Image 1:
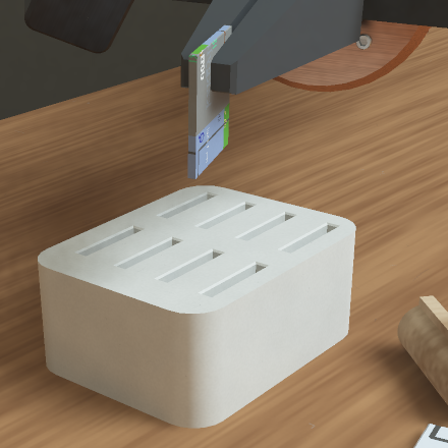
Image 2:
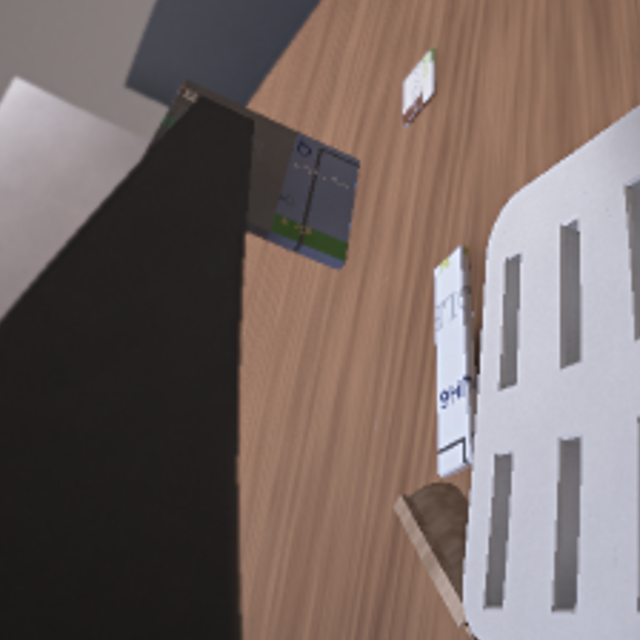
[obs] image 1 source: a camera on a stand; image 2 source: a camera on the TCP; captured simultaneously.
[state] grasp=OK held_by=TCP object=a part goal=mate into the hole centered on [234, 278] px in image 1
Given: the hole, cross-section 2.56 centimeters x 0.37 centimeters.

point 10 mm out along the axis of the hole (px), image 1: [234, 245]
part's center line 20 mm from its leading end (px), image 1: [210, 87]
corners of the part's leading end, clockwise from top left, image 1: [220, 143], [228, 144], [195, 179], [187, 178]

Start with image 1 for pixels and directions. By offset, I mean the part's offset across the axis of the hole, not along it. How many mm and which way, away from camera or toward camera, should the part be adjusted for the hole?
2 mm away from the camera.

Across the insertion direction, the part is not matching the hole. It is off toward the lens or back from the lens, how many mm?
Toward the lens, 2 mm.
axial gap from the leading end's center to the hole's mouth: 35 mm

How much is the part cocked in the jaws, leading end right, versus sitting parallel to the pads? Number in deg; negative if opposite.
0.0
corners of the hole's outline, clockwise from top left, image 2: [506, 258], [519, 250], [514, 383], [500, 388]
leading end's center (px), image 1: [208, 160]
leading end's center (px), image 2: [351, 211]

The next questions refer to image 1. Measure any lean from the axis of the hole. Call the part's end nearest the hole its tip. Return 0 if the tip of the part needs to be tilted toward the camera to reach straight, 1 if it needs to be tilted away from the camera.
0

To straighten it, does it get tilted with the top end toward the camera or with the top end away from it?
Top away
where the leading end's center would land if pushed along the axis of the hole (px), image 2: [527, 279]
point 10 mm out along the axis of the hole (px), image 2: [464, 302]
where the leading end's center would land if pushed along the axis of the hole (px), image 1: [208, 282]
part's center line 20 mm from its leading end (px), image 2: [232, 158]

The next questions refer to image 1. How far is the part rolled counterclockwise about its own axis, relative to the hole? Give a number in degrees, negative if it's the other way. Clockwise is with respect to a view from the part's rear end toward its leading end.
17.1

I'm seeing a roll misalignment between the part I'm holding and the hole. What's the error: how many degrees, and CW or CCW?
17.1° CCW
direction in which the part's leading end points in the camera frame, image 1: [0.03, 0.82, 0.57]
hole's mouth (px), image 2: [510, 317]
